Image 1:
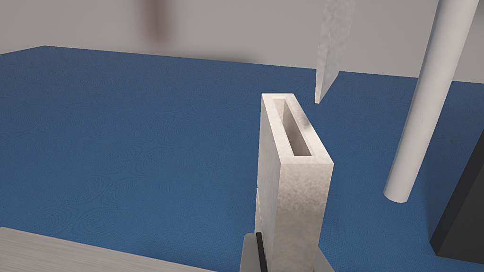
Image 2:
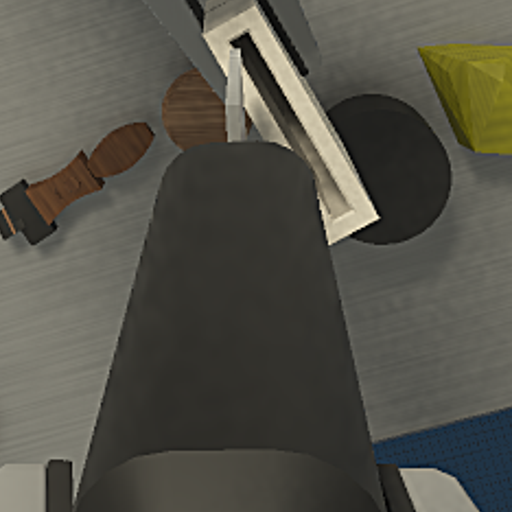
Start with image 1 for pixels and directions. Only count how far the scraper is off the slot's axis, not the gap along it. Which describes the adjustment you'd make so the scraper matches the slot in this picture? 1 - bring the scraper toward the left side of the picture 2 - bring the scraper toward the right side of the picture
1

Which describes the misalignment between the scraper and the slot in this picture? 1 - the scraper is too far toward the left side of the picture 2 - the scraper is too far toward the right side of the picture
2

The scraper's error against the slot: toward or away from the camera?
Toward

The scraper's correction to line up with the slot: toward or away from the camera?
Away
